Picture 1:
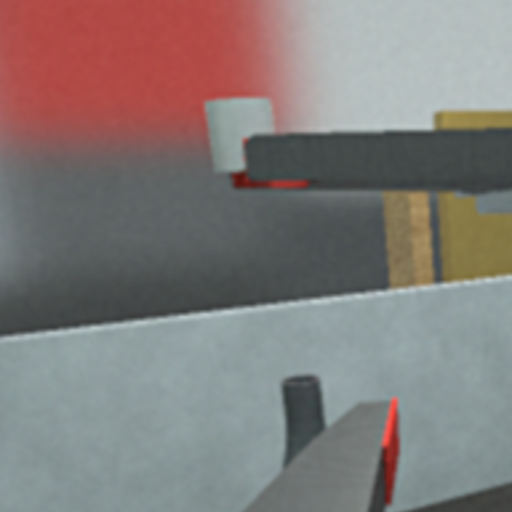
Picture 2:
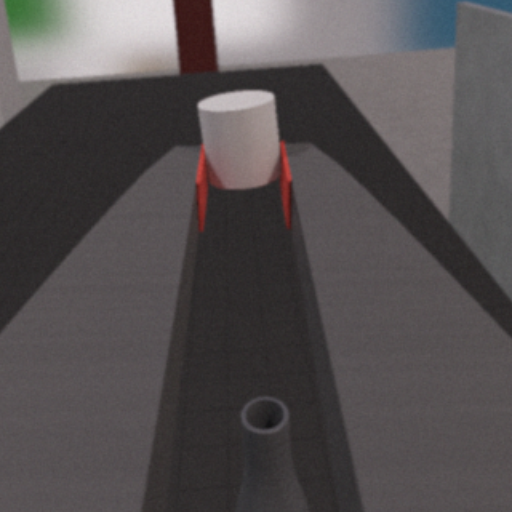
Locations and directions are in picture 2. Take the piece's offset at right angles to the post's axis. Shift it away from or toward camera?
Toward
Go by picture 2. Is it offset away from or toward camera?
Away
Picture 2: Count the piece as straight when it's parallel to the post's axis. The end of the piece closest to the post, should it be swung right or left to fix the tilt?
It should be swung left.
